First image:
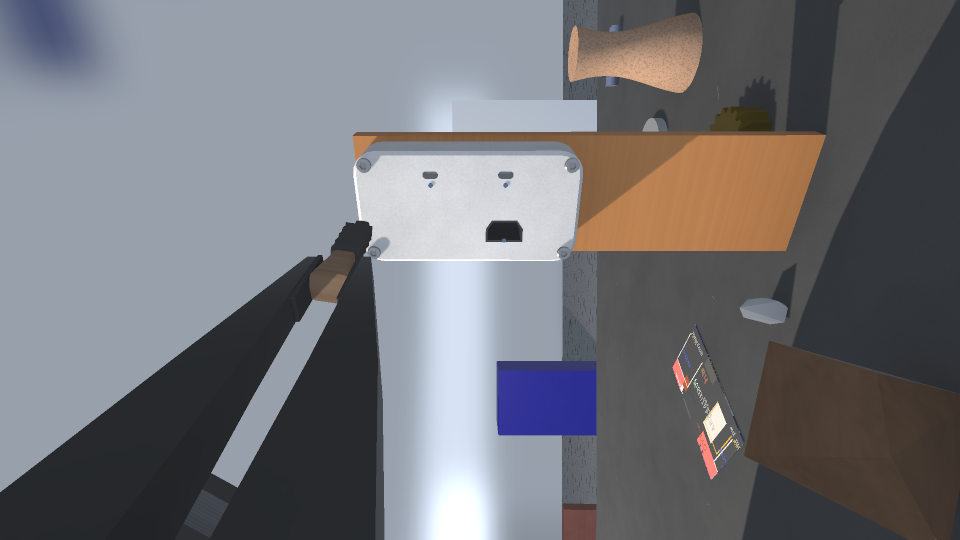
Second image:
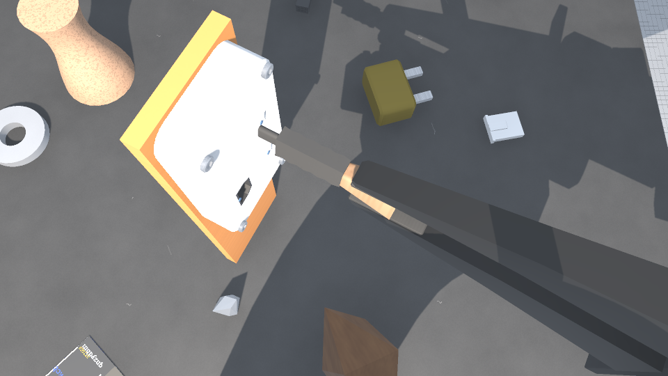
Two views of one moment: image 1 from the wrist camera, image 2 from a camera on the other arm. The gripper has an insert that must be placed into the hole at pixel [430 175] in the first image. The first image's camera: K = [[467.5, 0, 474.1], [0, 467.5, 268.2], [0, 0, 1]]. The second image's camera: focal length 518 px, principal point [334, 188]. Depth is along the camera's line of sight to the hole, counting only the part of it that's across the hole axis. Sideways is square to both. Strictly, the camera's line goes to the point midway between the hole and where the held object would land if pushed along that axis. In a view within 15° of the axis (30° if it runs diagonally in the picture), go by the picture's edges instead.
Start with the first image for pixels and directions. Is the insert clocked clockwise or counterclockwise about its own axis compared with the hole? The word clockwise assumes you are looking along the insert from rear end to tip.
clockwise
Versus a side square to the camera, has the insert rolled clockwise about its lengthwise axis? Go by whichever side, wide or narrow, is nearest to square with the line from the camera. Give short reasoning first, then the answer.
Across its tip, its midline runs from [355, 222] to [369, 224]
Square to the camera, that would run from [356, 220] to [368, 226]
So it's rolled about 21° counterclockwise
Answer: no
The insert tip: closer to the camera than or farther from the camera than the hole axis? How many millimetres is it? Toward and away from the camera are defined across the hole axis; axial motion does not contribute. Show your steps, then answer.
The first image: tip at [362, 223], hole at [430, 175]
The second image: tip at [259, 130], hole at [266, 113]
Let g be the gap along the axis, d the offset away from the first image's camera, and s the offset to the right in the first image
s ≈ -17.1 mm
In the first image it looks 28.1 mm out along the axis: 0.31 g + 0.94 d + 0.13 s = 28.1
In the second image it looks 0.4 mm out along the axis: 0.96 g - 0.22 d + 0.2 s = 0.4
Solving: g = 10.6 mm, d = 28.8 mm
Answer: farther, 28.8 mm
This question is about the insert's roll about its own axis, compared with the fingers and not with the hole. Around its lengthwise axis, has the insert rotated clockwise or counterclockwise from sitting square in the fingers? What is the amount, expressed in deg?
clockwise, 10°
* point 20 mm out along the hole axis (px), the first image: [425, 190]
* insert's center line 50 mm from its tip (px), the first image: [332, 282]
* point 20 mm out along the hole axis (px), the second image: [309, 135]
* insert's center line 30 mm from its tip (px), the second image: [336, 169]
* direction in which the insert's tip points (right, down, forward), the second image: [-0.89, -0.45, 0.10]
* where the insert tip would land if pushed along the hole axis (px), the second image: [233, 117]
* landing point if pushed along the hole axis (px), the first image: [367, 214]
